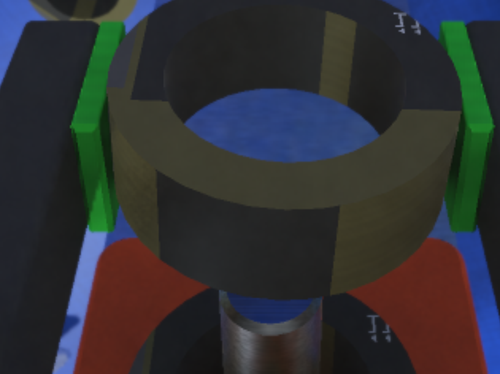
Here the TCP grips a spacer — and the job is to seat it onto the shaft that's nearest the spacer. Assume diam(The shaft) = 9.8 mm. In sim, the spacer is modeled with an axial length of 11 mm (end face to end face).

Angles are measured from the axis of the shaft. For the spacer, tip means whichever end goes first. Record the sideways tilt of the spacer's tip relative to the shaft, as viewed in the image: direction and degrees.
Left, 3°
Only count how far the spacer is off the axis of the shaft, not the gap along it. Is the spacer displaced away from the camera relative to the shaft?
Yes
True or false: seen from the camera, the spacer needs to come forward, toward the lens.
True
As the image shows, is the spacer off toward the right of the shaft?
Yes
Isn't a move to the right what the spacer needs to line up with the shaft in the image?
No
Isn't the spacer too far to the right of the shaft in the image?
Yes
